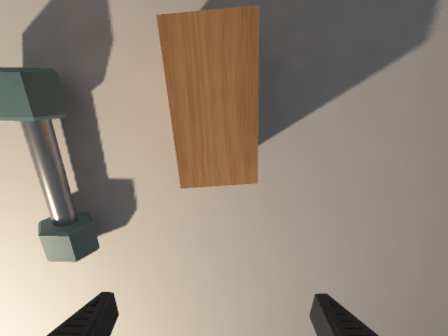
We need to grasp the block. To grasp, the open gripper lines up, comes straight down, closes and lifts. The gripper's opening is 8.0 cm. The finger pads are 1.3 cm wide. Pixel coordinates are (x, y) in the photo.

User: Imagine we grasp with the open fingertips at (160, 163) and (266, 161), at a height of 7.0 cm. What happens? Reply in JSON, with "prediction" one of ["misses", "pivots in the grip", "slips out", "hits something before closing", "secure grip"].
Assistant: {"prediction": "secure grip"}
